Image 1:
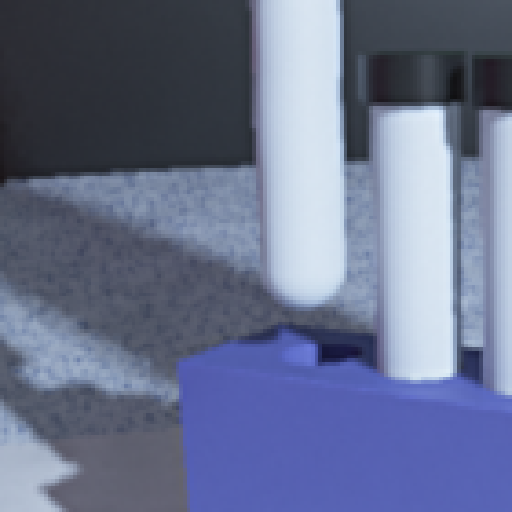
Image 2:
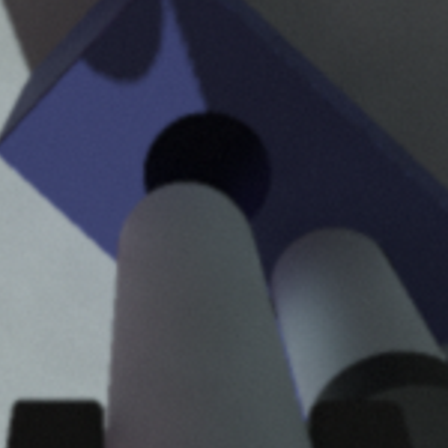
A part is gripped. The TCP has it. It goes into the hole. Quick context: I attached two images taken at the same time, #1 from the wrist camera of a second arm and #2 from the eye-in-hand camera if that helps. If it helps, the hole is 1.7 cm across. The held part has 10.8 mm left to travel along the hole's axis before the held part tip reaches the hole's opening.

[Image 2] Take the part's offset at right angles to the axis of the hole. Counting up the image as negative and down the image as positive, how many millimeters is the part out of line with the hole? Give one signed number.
+5.1 mm
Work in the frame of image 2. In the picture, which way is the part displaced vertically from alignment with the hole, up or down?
Down
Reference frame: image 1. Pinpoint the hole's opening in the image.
(320, 353)
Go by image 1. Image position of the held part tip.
(304, 307)
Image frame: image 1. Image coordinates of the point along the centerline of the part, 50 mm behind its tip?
(296, 47)
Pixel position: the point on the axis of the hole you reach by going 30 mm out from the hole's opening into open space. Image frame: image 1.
(314, 204)
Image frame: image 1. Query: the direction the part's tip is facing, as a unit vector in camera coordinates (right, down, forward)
[0.00, 0.94, 0.34]
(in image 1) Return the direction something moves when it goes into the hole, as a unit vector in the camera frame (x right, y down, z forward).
[0.00, 0.94, 0.34]
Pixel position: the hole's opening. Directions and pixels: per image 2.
(207, 174)
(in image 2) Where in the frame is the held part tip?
(184, 234)
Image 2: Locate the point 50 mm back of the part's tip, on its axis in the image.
(199, 381)
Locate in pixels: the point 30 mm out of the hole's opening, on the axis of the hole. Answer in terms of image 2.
(218, 235)
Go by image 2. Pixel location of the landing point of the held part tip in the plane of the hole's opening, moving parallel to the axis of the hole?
(181, 212)
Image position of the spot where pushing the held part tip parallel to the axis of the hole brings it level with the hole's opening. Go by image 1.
(307, 361)
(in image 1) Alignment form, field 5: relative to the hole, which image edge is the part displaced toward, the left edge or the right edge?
Left edge
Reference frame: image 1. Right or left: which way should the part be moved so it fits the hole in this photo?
right
